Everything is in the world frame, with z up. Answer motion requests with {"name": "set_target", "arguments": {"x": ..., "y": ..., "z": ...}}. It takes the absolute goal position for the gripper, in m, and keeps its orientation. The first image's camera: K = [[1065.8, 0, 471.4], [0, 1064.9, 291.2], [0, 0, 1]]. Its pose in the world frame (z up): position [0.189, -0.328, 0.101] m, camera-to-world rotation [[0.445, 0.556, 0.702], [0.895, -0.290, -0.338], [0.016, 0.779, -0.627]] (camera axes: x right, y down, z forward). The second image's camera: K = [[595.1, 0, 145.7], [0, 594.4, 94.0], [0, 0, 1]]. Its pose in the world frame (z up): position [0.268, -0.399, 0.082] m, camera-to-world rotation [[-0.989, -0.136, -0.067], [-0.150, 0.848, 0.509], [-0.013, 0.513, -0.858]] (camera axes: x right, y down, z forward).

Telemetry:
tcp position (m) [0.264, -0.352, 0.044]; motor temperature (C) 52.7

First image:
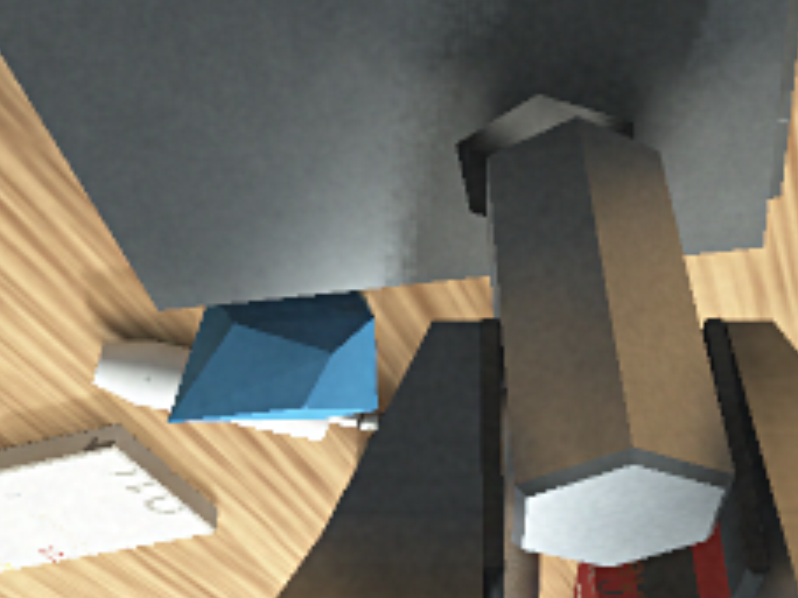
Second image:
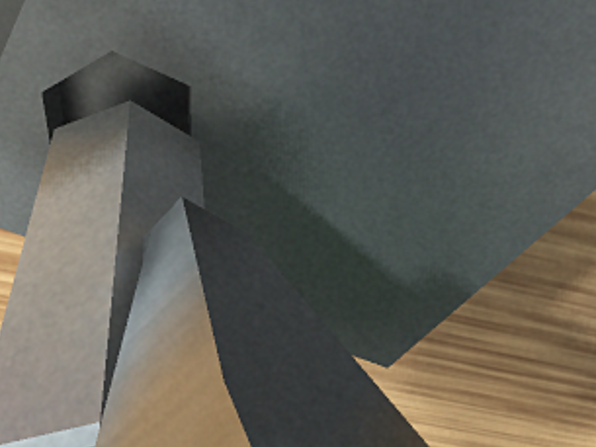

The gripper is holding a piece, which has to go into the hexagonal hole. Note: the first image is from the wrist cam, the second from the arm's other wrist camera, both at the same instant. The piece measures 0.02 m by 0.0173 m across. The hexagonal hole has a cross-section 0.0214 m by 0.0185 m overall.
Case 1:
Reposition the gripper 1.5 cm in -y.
{"name": "set_target", "arguments": {"x": 0.264, "y": -0.367, "z": 0.044}}

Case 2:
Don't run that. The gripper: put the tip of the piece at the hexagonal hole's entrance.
{"name": "set_target", "arguments": {"x": 0.265, "y": -0.355, "z": 0.040}}
